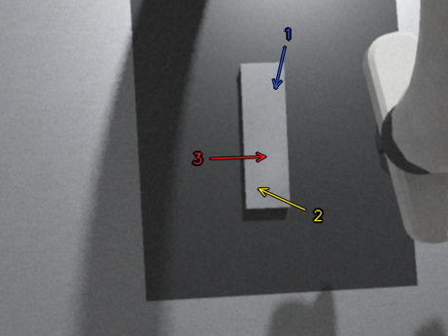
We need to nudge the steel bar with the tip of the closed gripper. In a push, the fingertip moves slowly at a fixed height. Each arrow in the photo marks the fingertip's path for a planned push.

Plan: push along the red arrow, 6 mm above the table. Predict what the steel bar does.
It slides, and turns counterclockwise by about 20° (seen from above).

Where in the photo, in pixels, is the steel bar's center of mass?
(264, 136)

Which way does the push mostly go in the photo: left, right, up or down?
right

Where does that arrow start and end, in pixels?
From (210, 158) to (264, 156)
